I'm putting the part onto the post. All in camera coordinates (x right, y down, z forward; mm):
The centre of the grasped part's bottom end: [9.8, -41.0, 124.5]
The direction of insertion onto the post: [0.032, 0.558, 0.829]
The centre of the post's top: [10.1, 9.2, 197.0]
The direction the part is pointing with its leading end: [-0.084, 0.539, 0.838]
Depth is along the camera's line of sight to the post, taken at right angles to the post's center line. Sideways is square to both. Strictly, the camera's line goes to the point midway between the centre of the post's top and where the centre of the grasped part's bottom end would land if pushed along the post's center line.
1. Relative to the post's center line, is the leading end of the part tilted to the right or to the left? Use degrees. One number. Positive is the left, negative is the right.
7

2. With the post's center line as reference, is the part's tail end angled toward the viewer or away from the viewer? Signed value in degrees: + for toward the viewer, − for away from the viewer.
1

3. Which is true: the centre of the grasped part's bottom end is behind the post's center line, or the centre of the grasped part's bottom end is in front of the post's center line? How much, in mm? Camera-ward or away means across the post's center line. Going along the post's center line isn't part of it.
behind, 1.3 mm

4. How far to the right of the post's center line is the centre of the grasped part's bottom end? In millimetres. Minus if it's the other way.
2.4
